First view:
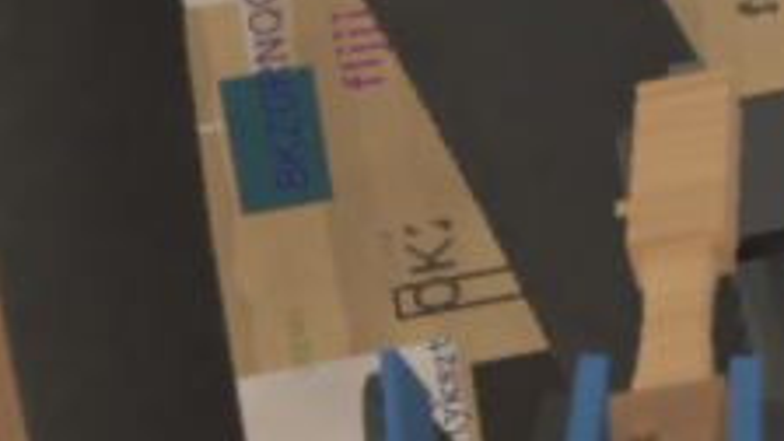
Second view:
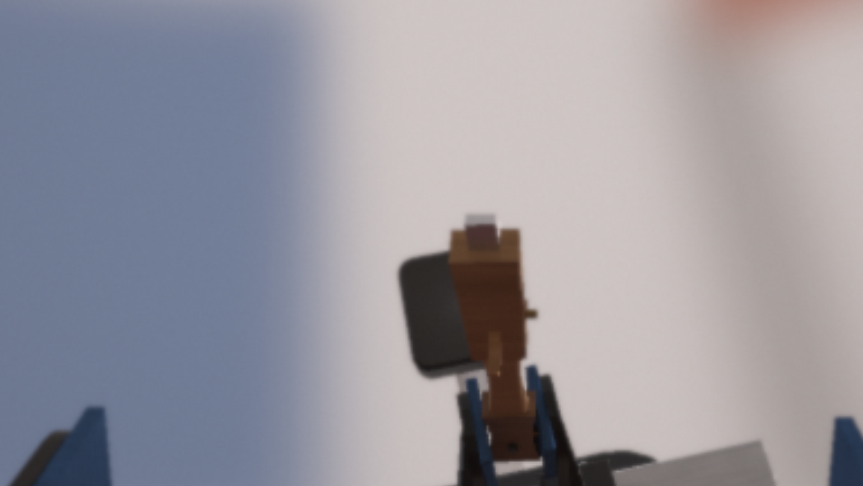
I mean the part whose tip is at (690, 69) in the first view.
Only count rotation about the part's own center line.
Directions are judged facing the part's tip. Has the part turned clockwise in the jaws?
yes
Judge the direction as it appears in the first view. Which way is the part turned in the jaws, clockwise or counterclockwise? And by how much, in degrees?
12.7 degrees counterclockwise
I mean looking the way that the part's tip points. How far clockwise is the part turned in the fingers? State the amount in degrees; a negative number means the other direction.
-12.7
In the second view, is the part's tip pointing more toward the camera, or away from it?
toward
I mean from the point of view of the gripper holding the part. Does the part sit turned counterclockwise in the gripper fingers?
yes
